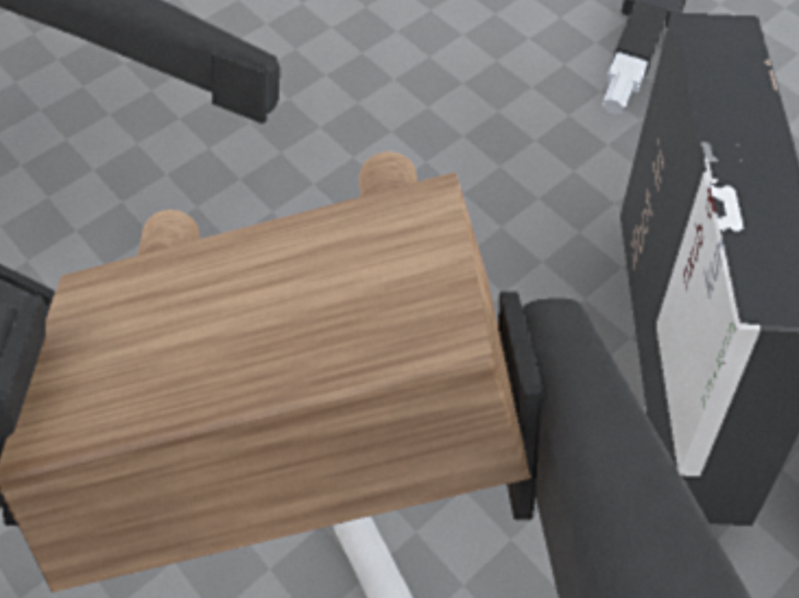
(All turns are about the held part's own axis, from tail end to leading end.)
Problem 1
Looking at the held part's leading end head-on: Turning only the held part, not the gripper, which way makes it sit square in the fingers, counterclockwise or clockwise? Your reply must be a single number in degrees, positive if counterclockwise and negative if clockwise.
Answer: 16
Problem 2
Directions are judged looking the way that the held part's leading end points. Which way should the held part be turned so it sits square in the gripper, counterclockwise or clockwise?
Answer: clockwise
